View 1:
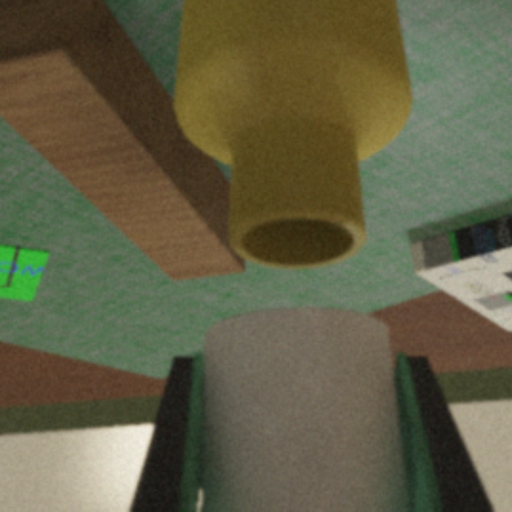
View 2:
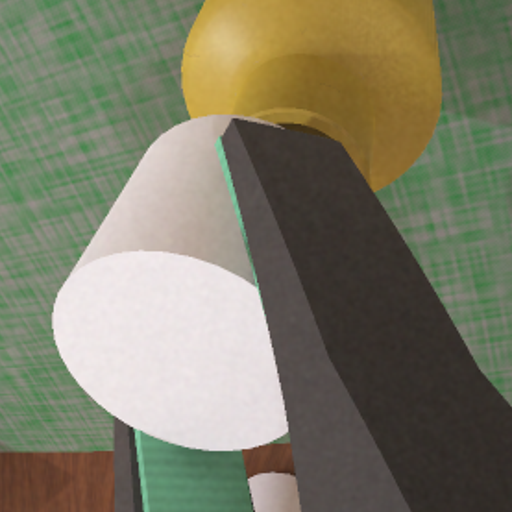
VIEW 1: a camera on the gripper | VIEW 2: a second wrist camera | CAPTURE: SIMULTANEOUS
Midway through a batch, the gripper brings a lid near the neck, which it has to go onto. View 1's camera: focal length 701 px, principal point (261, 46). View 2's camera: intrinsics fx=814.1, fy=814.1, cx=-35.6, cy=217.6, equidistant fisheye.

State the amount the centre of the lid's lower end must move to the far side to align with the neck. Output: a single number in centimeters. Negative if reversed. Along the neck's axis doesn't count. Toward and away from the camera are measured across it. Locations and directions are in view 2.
0.2
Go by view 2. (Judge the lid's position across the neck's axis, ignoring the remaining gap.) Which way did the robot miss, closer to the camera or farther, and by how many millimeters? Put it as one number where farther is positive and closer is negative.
-2 mm
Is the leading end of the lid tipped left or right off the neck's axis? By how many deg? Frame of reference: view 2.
Right, 3°
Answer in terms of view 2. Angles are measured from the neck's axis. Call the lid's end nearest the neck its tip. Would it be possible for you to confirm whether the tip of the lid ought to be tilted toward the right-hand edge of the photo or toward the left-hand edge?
It ought to be tilted toward the left-hand edge.
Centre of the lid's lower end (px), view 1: (295, 333)
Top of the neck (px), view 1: (297, 243)
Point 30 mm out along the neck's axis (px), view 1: (306, 475)
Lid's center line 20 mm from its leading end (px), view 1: (304, 496)
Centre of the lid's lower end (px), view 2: (241, 213)
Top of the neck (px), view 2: (291, 180)
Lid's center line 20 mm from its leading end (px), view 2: (191, 332)
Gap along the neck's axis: 1.1 cm
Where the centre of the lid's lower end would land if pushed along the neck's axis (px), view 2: (257, 160)
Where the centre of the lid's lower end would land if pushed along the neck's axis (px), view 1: (293, 257)
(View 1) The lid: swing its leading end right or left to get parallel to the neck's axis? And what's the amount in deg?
Right, 1°
